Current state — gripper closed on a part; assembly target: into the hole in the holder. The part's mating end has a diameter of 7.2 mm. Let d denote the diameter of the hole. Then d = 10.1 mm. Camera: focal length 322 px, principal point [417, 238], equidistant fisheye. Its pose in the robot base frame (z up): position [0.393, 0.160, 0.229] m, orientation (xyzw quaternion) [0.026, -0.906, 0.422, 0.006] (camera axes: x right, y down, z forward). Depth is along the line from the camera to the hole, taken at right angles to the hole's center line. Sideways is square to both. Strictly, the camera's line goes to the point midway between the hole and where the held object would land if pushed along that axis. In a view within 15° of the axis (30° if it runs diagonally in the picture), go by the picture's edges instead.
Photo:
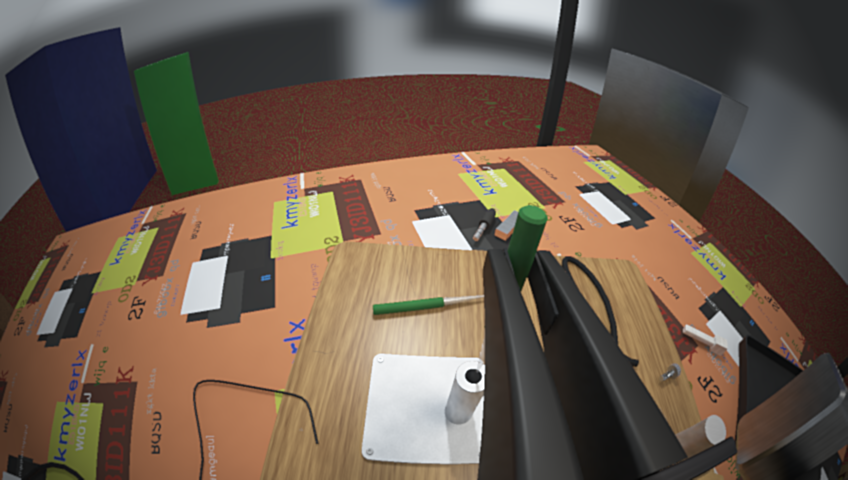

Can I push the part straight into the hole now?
Yes. It's lined up and straight, so slide it straight in.

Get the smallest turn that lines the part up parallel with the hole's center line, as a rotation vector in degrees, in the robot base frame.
[0, 0, 0]

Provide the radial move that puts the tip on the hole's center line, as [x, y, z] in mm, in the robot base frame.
[1.0, 0.0, 0.0]

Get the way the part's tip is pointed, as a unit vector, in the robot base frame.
[0.00, -0.01, -1.00]

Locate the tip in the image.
[477, 371]

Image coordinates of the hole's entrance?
[473, 376]

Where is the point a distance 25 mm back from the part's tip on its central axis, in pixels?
[486, 348]

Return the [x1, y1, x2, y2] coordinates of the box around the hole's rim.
[464, 368, 482, 384]

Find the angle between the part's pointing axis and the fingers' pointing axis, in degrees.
89

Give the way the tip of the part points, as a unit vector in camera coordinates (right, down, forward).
[-0.03, 0.76, 0.65]

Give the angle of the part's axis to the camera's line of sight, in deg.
28

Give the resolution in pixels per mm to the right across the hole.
1.8

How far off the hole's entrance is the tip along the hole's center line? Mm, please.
6.1 mm

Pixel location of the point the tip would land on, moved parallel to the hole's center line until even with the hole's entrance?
[475, 376]

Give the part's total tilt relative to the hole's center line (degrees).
0
